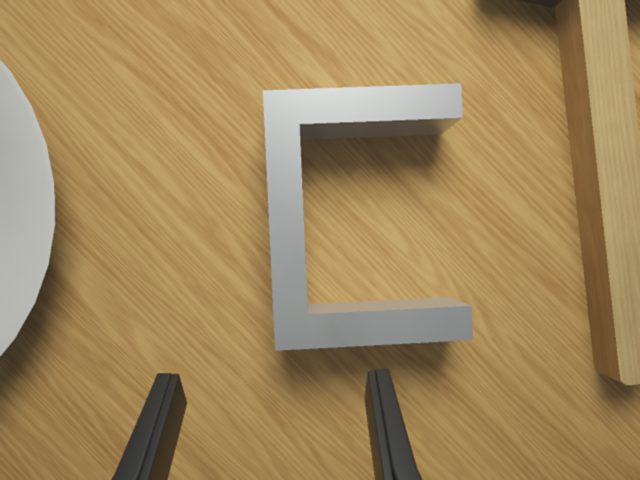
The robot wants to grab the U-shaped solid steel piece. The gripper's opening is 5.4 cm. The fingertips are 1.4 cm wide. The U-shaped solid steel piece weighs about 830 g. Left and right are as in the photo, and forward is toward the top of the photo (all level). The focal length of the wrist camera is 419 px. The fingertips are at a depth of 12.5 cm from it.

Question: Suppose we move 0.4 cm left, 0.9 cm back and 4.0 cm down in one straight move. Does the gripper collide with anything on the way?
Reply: No

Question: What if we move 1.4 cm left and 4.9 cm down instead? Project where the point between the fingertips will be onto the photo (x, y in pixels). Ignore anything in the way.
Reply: (249, 345)

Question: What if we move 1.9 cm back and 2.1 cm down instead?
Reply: (280, 420)
